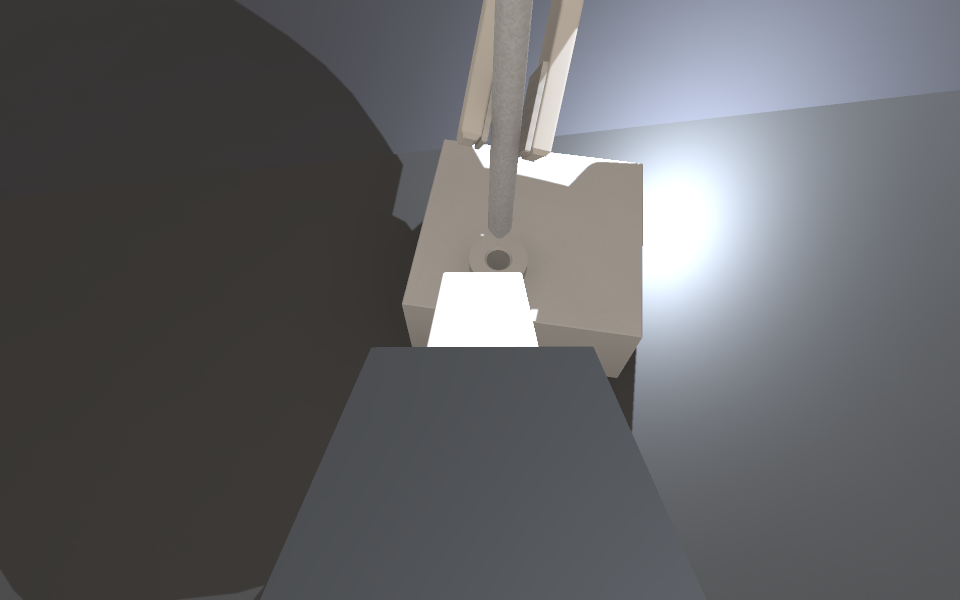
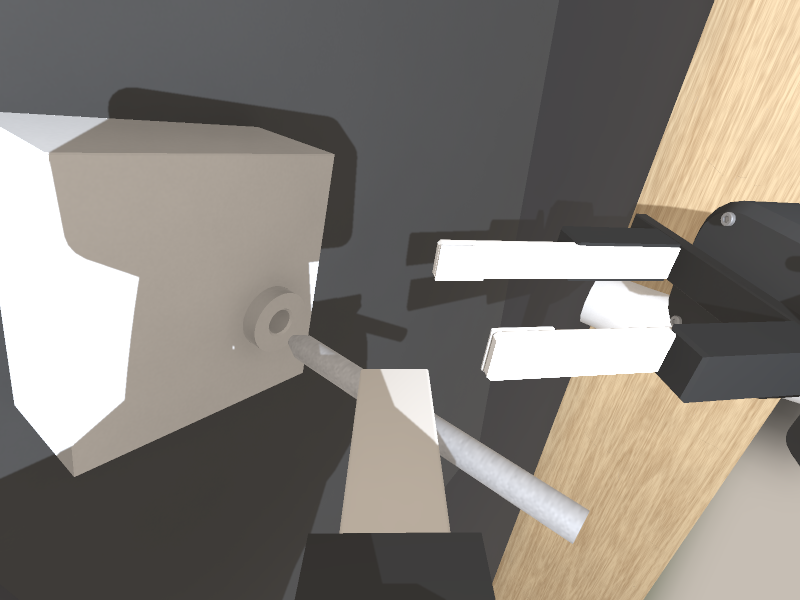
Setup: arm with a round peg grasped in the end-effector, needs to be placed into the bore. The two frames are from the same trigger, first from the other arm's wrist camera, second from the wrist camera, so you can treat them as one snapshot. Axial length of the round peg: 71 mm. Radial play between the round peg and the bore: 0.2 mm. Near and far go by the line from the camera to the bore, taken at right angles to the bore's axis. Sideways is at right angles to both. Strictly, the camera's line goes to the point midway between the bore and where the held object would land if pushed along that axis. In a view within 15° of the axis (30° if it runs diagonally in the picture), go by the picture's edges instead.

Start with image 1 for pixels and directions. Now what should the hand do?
Shift the round peg 2.7 mm toward the viewer. Then push it straight in.

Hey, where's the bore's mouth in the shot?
(498, 258)

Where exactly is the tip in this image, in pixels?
(499, 234)

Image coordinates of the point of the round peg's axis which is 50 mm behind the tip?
(509, 69)

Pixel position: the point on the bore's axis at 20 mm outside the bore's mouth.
(501, 211)

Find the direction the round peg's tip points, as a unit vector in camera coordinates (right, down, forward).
[-0.02, 0.50, 0.87]

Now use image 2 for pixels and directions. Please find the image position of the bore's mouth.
(281, 322)

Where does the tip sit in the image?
(292, 340)

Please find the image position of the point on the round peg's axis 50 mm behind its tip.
(473, 457)

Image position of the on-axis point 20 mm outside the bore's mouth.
(339, 359)

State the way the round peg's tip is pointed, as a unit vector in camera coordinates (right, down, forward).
[-0.78, -0.40, 0.48]

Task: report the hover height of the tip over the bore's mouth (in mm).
7.3 mm

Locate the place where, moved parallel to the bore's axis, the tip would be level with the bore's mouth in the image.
(272, 327)

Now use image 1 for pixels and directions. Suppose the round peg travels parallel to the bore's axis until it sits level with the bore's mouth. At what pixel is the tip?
(498, 250)

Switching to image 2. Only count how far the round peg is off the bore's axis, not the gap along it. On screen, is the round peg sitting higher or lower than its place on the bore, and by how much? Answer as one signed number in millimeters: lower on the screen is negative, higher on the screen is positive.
-2.1 mm

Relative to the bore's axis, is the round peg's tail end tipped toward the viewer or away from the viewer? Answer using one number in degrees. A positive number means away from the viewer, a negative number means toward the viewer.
-0.2

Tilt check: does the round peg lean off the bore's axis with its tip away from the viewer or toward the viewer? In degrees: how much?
Away, 0.2°
